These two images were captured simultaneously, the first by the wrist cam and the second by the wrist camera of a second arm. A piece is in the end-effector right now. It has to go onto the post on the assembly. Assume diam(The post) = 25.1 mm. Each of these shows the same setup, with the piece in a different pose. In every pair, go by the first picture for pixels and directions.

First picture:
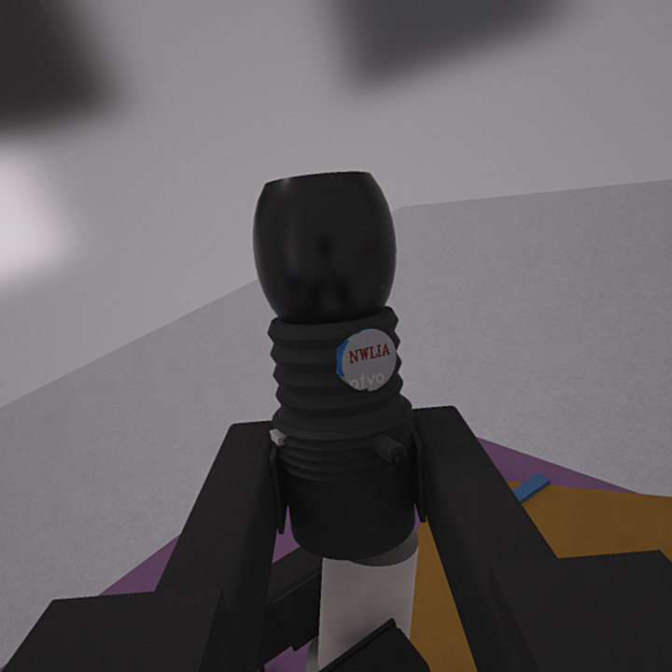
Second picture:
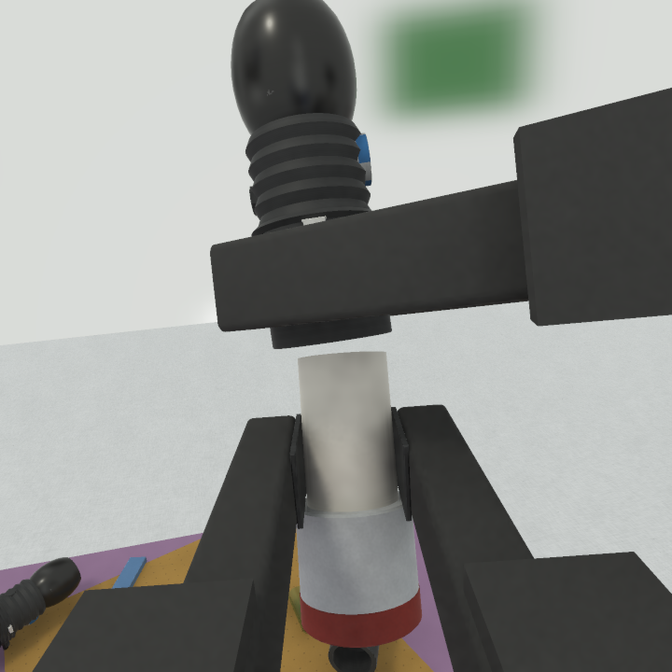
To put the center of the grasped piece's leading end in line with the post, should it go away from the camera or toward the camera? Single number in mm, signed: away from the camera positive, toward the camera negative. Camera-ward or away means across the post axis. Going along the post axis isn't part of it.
0.6
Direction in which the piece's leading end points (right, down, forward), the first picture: [0.10, 0.97, 0.20]

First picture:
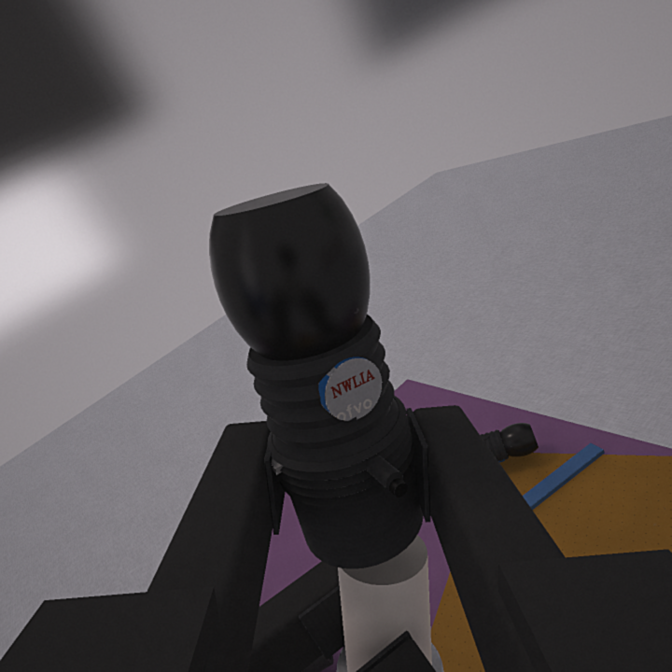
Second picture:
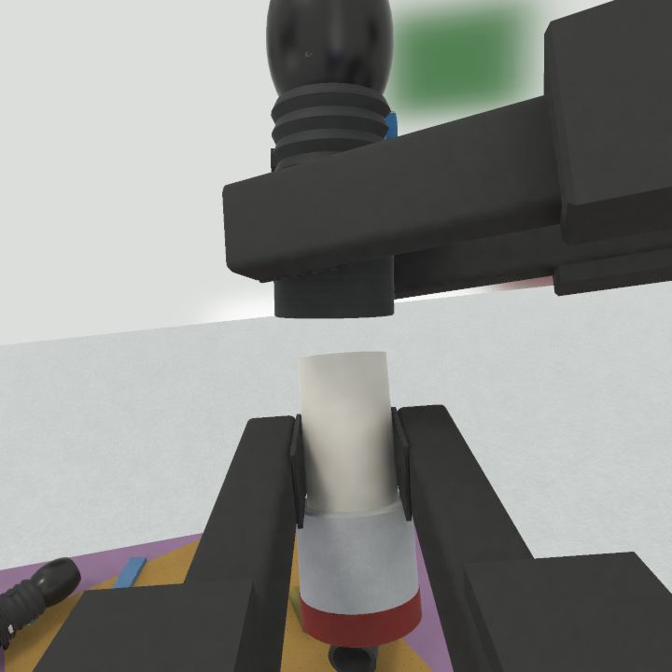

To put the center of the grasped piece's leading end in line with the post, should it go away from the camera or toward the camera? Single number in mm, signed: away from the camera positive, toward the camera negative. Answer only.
0.6
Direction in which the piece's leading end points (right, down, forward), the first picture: [0.24, 0.90, 0.37]
